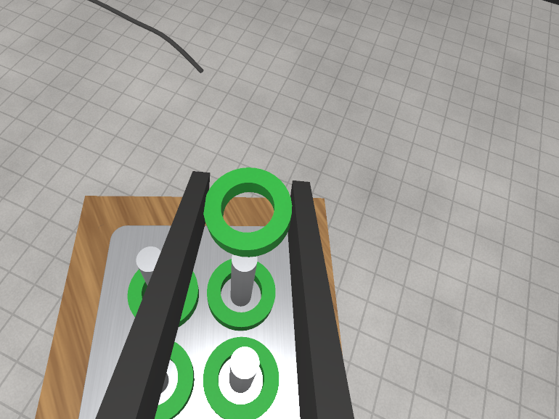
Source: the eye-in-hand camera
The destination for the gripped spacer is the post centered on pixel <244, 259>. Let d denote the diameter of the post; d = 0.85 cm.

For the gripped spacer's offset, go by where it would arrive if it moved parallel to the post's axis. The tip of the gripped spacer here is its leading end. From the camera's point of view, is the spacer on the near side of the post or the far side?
The far side.
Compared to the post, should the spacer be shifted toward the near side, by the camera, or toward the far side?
Toward the near side, 10.9 mm.
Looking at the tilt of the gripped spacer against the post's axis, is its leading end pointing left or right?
Right
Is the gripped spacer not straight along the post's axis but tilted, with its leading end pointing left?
No
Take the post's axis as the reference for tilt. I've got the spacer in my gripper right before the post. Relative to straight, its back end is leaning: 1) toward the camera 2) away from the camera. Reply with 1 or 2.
1
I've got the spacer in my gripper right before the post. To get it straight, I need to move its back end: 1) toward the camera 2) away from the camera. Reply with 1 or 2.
2
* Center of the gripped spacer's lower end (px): (248,215)
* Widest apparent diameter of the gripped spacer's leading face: 84 px
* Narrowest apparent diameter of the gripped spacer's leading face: 79 px
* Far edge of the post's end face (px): (245,246)
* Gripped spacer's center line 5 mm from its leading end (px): (248,209)
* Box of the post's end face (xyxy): [231, 246, 257, 271]
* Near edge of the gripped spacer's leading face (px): (244,257)
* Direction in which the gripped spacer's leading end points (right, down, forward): [0.03, 0.51, 0.86]
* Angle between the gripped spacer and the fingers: 52 deg
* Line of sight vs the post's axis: 19 deg
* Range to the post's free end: 14.9 cm
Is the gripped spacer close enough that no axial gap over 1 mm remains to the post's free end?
No
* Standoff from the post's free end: 10.1 mm
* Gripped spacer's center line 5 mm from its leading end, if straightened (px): (249,208)
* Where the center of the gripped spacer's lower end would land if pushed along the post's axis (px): (247,228)
